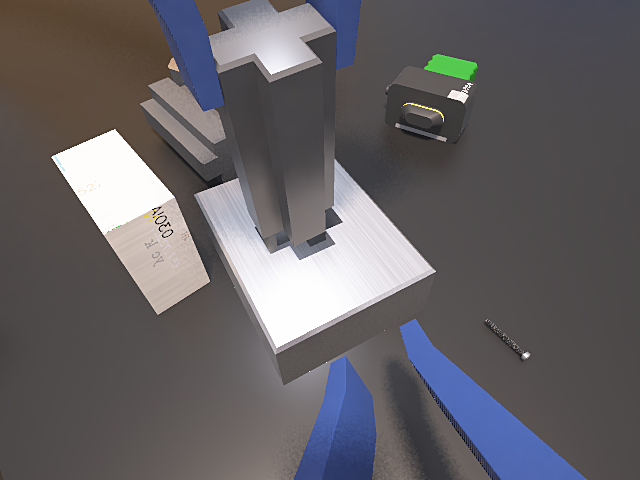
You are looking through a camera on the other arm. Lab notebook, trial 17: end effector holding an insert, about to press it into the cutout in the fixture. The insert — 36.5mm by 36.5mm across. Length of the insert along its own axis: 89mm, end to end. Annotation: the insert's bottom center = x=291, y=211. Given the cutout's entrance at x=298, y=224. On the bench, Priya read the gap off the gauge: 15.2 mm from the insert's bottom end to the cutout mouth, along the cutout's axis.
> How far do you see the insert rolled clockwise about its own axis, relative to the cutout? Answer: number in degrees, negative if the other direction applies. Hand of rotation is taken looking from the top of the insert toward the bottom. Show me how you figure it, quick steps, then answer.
Across its bottom, its midline runs from x=258, y=226 to x=323, y=196
Matched to the cutout, that would run from x=258, y=226 to x=323, y=196
So it's rolled about 0°
Answer: 0
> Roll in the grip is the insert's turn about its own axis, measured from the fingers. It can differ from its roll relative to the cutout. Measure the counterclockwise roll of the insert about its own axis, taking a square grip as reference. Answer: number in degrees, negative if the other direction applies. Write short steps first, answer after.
Across its bottom, its midline runs from x=258, y=226 to x=323, y=196
Square in the fingers, that would run from x=258, y=226 to x=323, y=196
So it's rolled about 0°
Answer: 0
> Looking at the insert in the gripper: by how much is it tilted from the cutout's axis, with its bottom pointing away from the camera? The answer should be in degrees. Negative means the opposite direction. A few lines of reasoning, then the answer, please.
Bottom at x=291, y=211
50 mm back along its center line: x=280, y=133
If it were straight, that would be at x=280, y=120
The difference has a component of 11.9 px toward the camera
At about 1.63 px/mm, that's 11.9 / 1.63 = 7.3 mm
Its top leans asin(7.3 / 50) = 8° that way, so its bottom points away from the camera
Answer: 8
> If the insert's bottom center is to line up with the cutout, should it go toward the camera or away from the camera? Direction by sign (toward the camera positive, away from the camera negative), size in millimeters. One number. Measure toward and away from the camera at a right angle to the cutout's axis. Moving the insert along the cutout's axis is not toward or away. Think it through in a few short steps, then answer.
Bottom at x=291, y=211, cutout at x=298, y=224
Gap along the axis ≈ 15.2 mm
Pushed straight in, it lands at x=294, y=231
Its miss has a component of 6.8 px toward the camera
Scale that way ≈ 1.52 px/mm
Offset = 6.8 / 1.52 = 4.5 mm
Answer: -4.5
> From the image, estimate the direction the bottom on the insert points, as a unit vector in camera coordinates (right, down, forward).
[0.02, 0.51, 0.86]
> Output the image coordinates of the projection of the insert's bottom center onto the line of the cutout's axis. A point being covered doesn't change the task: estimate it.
x=296, y=203
